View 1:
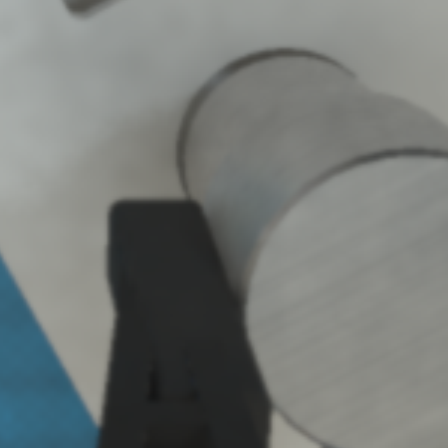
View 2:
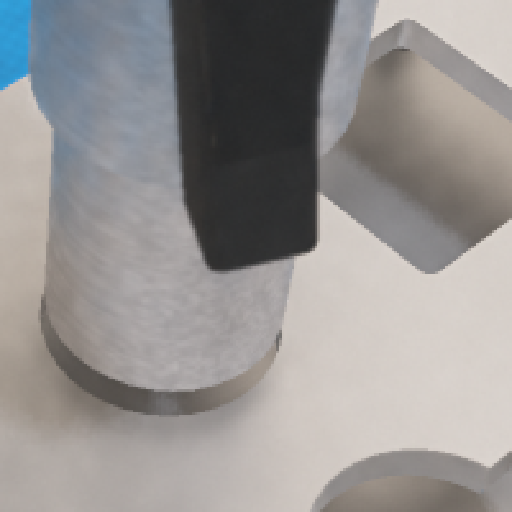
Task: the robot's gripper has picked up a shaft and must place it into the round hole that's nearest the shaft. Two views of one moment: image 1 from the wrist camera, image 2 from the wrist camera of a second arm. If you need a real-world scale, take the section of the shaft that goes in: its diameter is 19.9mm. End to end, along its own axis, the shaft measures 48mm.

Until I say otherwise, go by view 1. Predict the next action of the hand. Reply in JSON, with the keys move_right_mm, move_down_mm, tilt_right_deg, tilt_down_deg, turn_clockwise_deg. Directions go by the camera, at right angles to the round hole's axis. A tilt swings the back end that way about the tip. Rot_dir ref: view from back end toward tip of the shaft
{"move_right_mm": -0.2, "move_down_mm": 0.0, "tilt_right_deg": 0, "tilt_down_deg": 0, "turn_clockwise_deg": 0}
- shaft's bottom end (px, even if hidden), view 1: (285, 155)
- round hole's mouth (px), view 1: (280, 150)
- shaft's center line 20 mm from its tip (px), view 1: (327, 209)
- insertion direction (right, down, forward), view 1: [0.00, -0.24, 0.97]
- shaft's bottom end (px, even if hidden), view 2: (163, 304)
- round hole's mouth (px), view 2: (160, 317)
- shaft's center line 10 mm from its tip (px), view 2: (173, 224)
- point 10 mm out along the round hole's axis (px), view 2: (170, 239)
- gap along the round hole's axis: 2 mm
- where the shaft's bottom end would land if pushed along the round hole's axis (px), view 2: (161, 318)
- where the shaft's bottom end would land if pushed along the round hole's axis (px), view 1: (281, 150)
